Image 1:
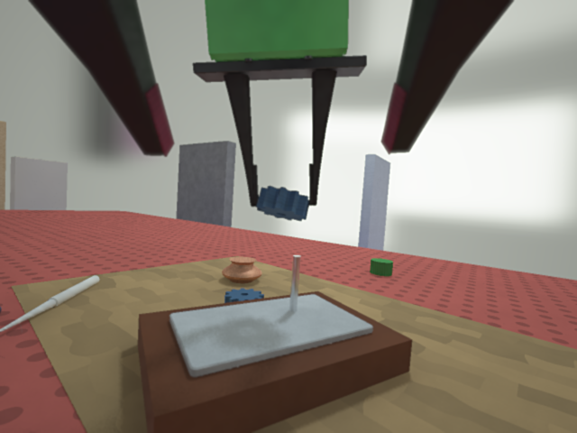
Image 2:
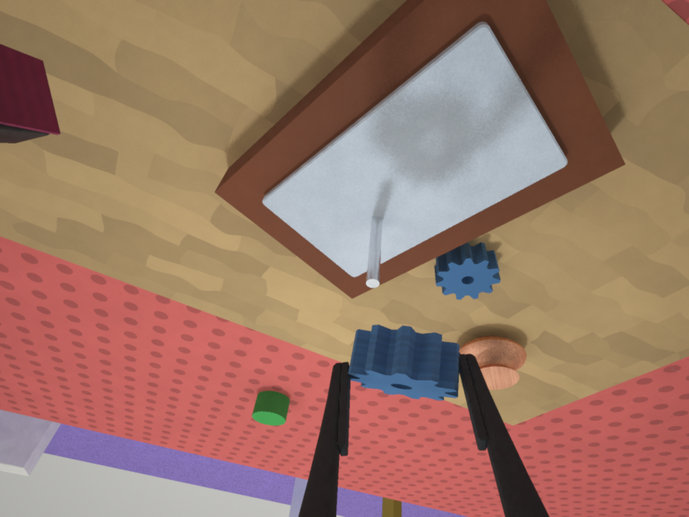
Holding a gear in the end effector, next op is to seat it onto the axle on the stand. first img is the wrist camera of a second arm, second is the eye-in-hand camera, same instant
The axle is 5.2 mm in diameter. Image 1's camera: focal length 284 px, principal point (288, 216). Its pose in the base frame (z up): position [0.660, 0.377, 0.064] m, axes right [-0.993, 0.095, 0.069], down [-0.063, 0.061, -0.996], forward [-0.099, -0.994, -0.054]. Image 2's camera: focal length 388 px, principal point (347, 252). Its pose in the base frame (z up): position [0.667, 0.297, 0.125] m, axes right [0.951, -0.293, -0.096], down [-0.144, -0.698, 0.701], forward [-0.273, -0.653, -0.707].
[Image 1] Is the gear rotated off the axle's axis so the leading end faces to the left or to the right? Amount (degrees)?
Left, 8°
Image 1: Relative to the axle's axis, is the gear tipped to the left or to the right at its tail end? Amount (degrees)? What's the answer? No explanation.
Right, 8°
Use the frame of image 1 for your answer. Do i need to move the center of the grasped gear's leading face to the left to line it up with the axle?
No
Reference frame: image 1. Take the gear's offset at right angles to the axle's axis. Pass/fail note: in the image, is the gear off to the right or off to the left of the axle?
Off to the left
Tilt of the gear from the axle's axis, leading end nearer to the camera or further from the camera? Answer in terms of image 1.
Nearer
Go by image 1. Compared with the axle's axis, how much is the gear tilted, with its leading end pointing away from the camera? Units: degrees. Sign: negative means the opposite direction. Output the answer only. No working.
-15
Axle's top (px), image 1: (296, 255)
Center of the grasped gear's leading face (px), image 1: (281, 214)
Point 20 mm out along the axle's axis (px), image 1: (299, 226)
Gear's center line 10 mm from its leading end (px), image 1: (284, 200)
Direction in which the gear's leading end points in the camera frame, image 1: [-0.21, 0.96, -0.20]
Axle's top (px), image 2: (372, 283)
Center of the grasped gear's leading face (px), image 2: (406, 343)
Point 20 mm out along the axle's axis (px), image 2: (369, 327)
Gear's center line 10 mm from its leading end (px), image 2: (402, 374)
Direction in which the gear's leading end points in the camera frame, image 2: [0.19, -0.86, 0.48]
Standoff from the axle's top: 27.2 mm
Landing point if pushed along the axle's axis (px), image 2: (405, 280)
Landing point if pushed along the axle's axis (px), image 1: (278, 254)
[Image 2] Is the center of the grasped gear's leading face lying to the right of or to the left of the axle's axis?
Right
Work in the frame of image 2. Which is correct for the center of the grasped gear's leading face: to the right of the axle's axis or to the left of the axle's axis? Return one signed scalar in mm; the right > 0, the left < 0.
+12.3
